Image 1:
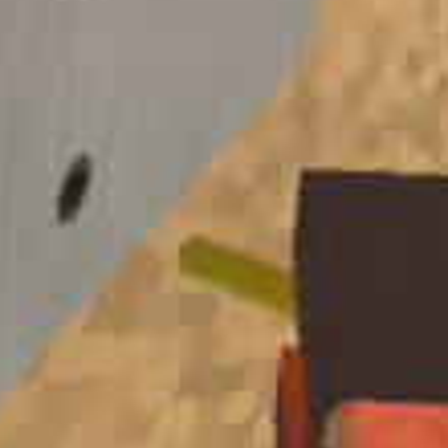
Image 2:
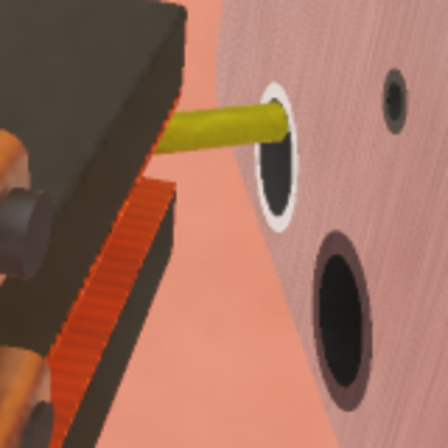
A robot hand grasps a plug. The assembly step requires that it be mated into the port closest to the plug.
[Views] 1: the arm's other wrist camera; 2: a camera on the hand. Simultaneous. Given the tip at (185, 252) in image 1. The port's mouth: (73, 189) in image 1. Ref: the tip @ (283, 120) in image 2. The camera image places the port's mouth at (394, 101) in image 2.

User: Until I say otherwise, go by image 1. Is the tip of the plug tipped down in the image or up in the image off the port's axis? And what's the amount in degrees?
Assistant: 2° up

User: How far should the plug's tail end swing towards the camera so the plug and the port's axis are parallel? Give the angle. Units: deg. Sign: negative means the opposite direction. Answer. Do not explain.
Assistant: -6

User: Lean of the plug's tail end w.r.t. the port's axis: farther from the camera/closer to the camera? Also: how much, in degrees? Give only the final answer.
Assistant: 6° closer

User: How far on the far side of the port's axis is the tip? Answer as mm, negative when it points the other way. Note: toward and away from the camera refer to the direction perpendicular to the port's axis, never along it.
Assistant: -2.6
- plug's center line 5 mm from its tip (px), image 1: (232, 271)
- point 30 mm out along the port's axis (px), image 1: (368, 292)
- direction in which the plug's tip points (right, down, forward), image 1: [-0.86, -0.32, 0.40]
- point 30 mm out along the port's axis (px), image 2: (109, 104)
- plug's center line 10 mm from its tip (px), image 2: (187, 131)
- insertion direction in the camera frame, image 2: [0.91, -0.03, 0.42]
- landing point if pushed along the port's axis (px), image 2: (404, 118)
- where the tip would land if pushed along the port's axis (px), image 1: (57, 206)

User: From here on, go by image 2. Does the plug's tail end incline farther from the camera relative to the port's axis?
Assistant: no
